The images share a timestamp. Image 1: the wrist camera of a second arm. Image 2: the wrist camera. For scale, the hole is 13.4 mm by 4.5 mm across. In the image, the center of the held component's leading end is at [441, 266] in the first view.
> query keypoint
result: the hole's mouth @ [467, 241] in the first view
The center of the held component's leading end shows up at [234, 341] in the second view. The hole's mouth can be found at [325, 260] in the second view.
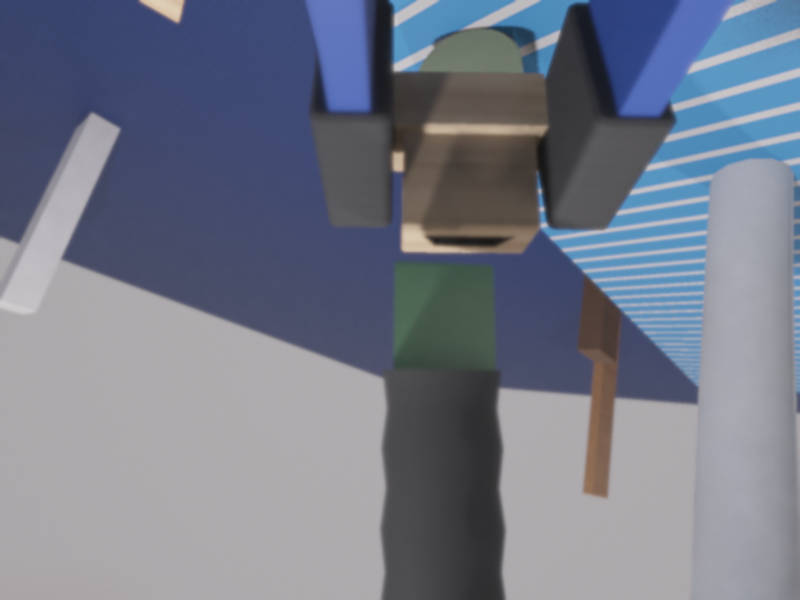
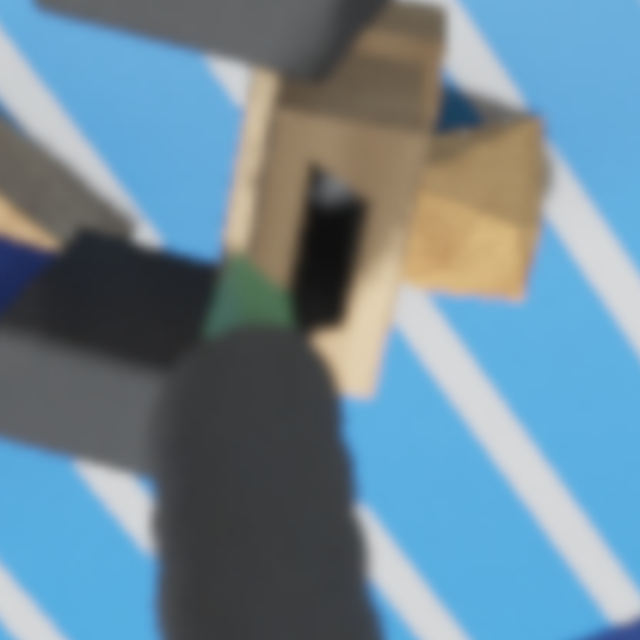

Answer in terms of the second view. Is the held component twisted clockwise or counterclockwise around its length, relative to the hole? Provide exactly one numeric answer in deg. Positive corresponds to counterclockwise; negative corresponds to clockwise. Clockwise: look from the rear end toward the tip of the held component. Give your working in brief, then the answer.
Across its tip, its midline runs from [205, 333] to [264, 348]
Matched to the hole, that would run from [204, 337] to [265, 345]
So it's rolled about 7° clockwise
Final answer: -7
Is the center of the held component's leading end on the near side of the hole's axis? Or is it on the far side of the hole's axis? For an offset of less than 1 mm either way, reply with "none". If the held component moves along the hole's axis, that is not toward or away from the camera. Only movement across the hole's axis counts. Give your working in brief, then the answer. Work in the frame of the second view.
The second view: tip at [234, 341], hole at [325, 260]
The first view: tip at [441, 266], hole at [467, 241]
Let g be the gap along the axis, d the offset away from the second view's camera, and s the offset to the right in the second view
s ≈ -5.5 mm
In the second view it looks 5.4 mm out along the axis: 0.38 g + 0.92 d + 0.03 s = 5.4
In the first view it looks 3.1 mm out along the axis: 0.93 g - 0.02 d + 0.36 s = 3.1
Solving: g = 5.5 mm, d = 3.8 mm
Final answer: far side
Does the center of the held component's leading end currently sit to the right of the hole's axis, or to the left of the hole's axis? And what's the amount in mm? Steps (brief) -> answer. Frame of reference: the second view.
Tip at [234, 341], hole at [325, 260]
Gap along the axis ≈ 5.5 mm
Pushed straight in, it lands at [238, 306]
Its miss has a component of 84.2 px left
Scale that way ≈ 15.38 px/mm
Offset = 84.2 / 15.38 = 5.5 mm
Final answer: left, 5.5 mm
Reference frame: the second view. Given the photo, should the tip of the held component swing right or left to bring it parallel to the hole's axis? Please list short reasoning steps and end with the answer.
Tip at [234, 341]
30 mm back along its center line: [260, 567]
If it were straight, that would be at [213, 563]
The difference has a component of 47.4 px right
At about 18.07 px/mm, that's 47.4 / 18.07 = 2.6 mm
Its rear end leans asin(2.6 / 30) = 5° that way, so its tip points left
Final answer: right
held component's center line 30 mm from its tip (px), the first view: [442, 508]
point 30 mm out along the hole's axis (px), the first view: [472, 460]
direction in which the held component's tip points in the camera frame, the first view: [0.01, -0.98, 0.17]
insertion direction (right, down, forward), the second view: [-0.02, -0.50, 0.87]
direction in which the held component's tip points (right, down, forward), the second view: [-0.11, -0.50, 0.86]
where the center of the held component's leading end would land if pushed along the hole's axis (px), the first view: [440, 227]
